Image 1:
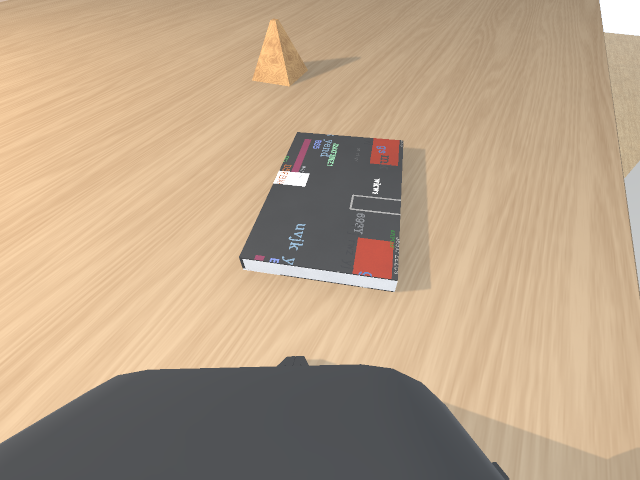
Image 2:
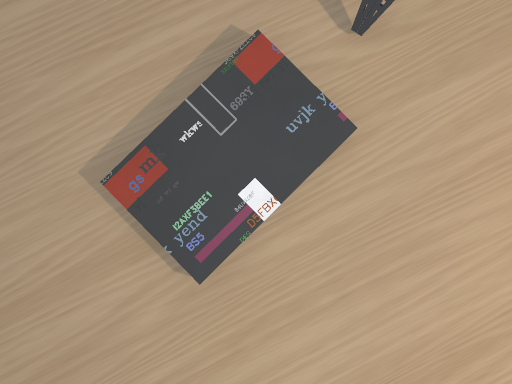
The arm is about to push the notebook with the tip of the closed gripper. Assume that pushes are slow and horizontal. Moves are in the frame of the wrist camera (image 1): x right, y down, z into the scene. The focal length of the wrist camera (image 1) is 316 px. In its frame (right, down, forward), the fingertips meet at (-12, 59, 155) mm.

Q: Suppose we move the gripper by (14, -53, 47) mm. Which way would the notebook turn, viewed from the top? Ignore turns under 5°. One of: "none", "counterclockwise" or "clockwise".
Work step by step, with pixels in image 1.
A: The push goes from (295, 360) to (323, 249).
In image 1, it goes mostly up.
The center of mass is at (335, 195).
The push's line passes through the center of mass.
Pushing up, through the center of mass, slides it with almost no turn.
Answer: none

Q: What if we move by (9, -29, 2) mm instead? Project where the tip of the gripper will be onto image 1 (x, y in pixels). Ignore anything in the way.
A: (315, 300)

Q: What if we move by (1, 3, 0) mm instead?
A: (297, 366)
